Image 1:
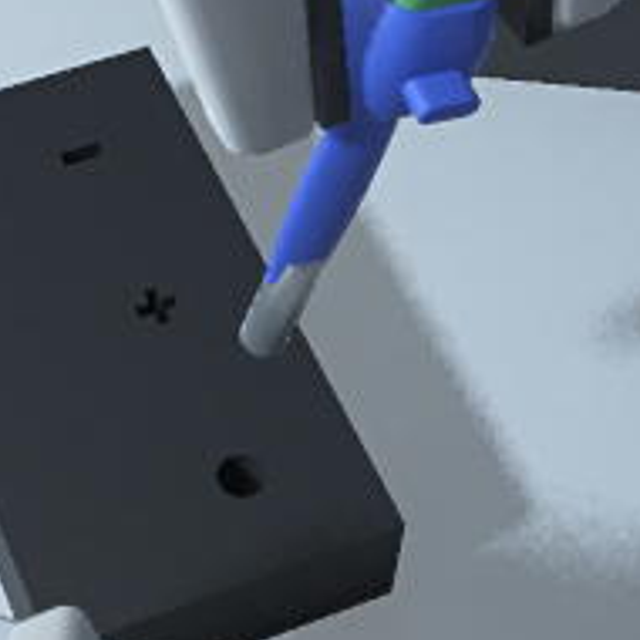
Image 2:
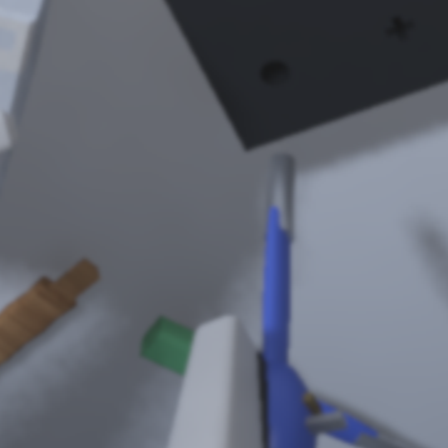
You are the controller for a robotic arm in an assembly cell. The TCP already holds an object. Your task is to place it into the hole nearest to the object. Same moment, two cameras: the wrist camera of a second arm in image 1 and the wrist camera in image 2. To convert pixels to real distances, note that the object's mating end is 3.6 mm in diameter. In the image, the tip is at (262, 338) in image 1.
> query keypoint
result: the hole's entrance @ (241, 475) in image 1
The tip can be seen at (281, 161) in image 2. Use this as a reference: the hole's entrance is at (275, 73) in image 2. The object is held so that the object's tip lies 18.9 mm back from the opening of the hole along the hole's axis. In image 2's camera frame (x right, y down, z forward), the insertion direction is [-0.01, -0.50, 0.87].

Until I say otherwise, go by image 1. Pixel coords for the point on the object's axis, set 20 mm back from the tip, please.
(334, 184)
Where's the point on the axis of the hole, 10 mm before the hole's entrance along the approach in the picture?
(246, 410)
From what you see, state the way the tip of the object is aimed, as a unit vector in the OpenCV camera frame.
[-0.22, 0.58, 0.78]
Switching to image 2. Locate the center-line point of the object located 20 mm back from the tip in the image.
(277, 294)
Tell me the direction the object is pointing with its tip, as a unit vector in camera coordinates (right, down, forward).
[0.02, -0.66, 0.75]
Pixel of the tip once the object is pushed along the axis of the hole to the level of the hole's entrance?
(280, 78)
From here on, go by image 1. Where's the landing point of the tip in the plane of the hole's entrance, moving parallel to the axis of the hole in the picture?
(251, 468)
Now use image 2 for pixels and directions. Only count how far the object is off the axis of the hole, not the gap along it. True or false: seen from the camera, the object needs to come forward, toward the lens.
True
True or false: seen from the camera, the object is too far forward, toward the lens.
False
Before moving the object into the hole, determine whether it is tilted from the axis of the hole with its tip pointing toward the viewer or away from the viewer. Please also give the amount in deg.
toward, 11°
